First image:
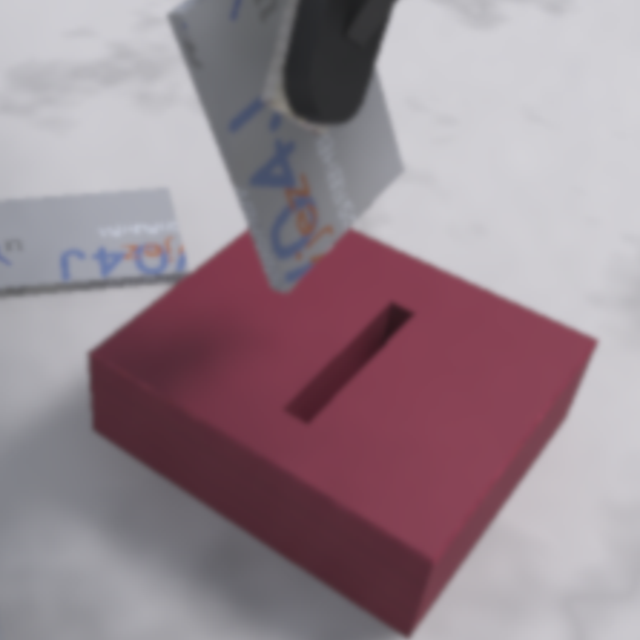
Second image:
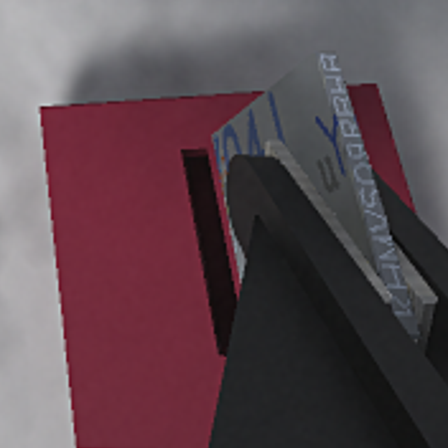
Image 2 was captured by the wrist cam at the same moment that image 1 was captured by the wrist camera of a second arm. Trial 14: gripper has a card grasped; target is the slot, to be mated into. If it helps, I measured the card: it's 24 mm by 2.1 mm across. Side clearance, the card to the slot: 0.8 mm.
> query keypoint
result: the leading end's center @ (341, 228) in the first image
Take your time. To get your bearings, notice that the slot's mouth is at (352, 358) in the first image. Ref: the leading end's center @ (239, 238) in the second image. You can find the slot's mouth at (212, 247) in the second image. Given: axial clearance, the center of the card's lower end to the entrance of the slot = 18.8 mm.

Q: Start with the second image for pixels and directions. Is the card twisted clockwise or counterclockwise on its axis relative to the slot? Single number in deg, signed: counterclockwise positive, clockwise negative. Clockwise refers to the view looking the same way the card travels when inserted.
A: -2
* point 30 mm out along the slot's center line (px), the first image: (390, 152)
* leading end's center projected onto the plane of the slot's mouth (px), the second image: (239, 239)

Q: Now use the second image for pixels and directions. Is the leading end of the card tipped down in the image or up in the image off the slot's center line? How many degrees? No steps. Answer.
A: down, 8°

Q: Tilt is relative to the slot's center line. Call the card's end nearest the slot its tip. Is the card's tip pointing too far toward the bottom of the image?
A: Yes

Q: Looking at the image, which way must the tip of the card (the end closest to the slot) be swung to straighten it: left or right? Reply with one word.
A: right

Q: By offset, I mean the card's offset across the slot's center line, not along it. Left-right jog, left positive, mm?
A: 3.8 mm
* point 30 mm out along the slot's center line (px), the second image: (206, 247)
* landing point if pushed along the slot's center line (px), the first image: (323, 349)
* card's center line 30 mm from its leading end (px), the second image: (354, 184)

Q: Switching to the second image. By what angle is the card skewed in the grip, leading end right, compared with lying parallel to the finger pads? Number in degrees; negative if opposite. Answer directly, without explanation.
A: 0

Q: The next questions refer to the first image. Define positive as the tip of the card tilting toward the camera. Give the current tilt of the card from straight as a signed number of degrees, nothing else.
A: 2

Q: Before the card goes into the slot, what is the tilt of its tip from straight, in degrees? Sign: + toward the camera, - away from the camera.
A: +2°
